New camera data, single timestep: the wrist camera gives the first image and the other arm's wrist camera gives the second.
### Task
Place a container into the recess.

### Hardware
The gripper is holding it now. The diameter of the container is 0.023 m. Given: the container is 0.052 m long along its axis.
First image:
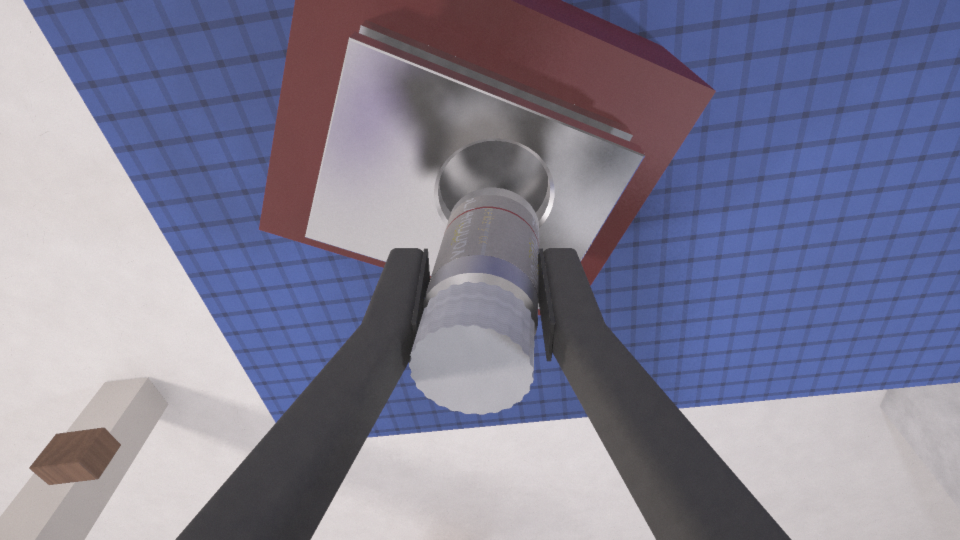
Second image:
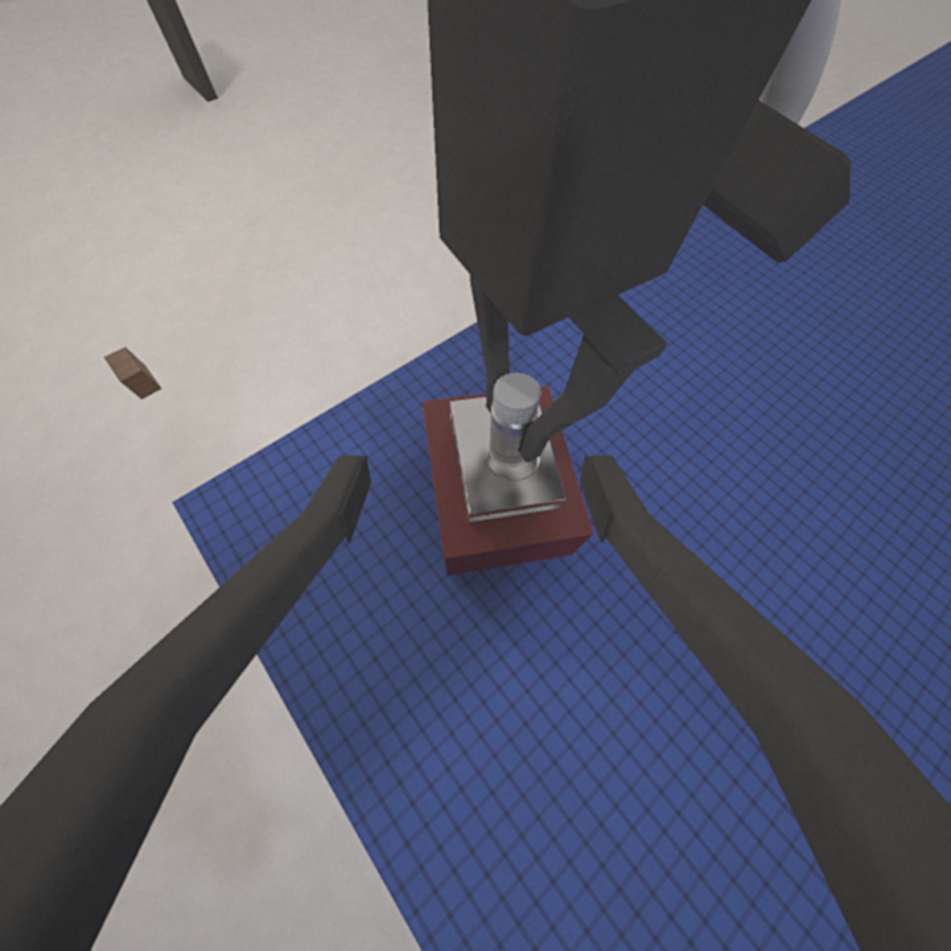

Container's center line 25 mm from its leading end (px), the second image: [512, 425]
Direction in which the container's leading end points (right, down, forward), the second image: [0.00, 0.50, 0.87]
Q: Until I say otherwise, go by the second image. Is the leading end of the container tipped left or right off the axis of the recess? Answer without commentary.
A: Right
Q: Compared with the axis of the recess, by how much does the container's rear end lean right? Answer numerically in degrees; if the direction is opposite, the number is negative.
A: -3
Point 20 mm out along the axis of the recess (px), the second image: [517, 439]
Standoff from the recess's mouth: 8.7 mm
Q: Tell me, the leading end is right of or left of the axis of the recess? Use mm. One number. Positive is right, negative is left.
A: -2.7
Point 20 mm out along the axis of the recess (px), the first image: [495, 236]
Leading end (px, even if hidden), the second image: [509, 452]
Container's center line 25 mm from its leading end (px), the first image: [485, 282]
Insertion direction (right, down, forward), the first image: [0.00, -0.59, 0.81]
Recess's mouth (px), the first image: [494, 196]
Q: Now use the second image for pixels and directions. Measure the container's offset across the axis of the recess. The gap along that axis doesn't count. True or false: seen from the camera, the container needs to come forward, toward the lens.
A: False
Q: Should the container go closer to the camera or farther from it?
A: Farther
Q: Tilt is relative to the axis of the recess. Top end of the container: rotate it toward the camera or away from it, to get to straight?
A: Toward
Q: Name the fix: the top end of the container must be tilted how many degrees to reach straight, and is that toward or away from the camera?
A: 5 degrees toward the camera
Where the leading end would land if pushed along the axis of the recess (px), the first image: [493, 208]
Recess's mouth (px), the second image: [513, 456]
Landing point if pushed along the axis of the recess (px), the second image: [507, 459]
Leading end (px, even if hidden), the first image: [494, 225]
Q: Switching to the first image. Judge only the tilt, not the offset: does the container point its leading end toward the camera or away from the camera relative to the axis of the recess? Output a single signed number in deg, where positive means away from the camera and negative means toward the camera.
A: +1
